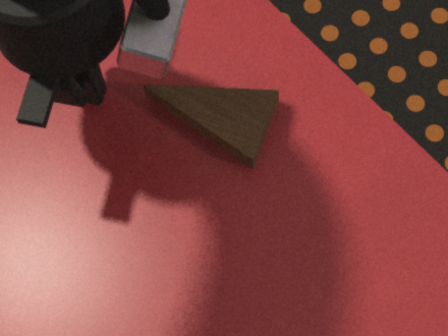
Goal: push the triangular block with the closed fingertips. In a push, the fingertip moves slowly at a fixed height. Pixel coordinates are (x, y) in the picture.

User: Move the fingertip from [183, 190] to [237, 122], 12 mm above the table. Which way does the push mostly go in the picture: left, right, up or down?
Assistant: up

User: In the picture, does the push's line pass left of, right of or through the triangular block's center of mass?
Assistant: Right of it

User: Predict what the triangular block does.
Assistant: It slides, and turns counterclockwise by about 30° (seen from above).
